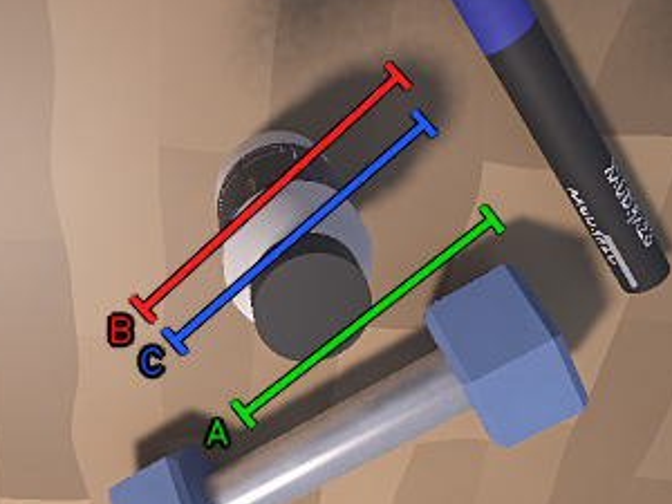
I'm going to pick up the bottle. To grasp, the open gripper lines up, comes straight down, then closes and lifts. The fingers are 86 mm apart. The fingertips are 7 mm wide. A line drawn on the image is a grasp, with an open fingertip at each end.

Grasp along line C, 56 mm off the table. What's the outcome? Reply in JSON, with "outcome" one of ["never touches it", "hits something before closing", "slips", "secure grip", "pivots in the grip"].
{"outcome": "secure grip"}
